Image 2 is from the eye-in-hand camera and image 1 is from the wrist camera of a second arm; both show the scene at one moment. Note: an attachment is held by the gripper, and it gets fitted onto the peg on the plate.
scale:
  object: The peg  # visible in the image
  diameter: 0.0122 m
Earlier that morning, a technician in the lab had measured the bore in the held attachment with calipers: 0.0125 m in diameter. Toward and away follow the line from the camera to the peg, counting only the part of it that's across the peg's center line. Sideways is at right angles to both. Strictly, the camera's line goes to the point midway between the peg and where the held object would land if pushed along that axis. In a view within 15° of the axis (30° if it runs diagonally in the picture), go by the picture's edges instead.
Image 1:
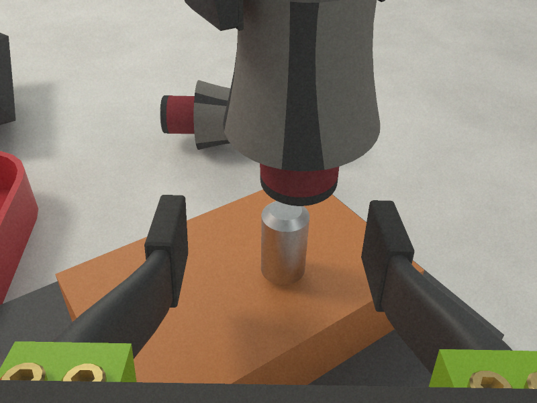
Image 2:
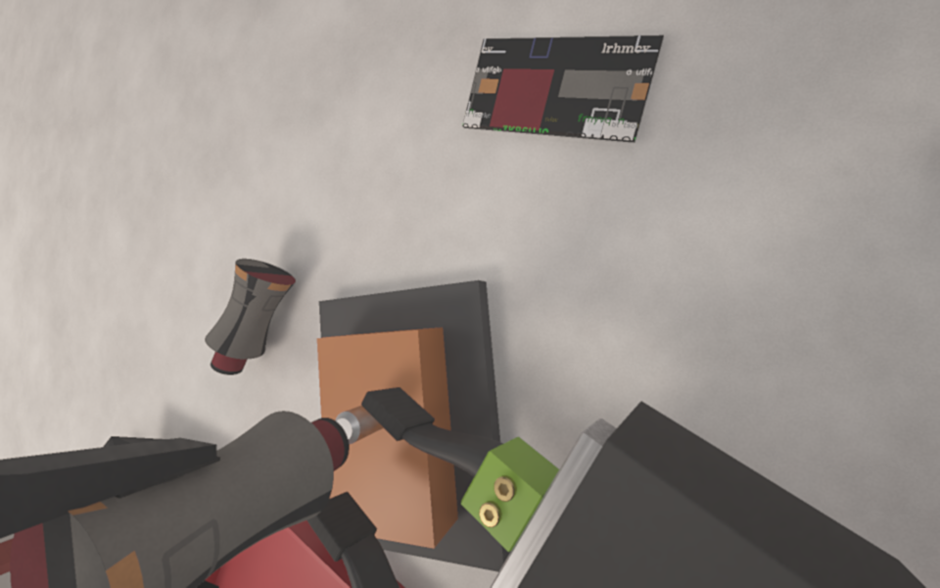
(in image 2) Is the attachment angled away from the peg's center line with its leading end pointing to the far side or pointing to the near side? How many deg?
1° to the far side

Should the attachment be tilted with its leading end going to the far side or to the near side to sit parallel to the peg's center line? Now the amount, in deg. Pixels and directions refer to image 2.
1° to the near side
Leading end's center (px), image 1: [298, 180]
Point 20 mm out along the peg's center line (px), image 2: [299, 448]
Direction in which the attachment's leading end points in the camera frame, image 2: [0.34, -0.02, 0.94]
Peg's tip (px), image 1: [285, 209]
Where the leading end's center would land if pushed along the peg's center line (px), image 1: [295, 221]

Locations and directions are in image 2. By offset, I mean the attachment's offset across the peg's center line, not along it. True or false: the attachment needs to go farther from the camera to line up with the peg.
True

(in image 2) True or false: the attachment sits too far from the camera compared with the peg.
False
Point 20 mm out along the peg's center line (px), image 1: [289, 141]
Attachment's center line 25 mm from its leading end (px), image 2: [263, 480]

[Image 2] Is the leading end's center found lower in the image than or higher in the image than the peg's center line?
Lower

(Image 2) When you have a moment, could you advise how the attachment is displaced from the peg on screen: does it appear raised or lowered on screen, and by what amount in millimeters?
Lowered, 2.2 mm
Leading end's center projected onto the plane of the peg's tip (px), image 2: [353, 431]
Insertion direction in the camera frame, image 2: [0.39, 0.03, 0.92]
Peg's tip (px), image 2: [343, 429]
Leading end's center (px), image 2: [328, 443]

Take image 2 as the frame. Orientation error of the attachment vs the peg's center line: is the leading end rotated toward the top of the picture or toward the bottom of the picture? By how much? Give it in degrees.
4° up

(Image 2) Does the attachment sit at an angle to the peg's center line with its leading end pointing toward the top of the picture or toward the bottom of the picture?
Up
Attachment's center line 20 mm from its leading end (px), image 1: [301, 105]
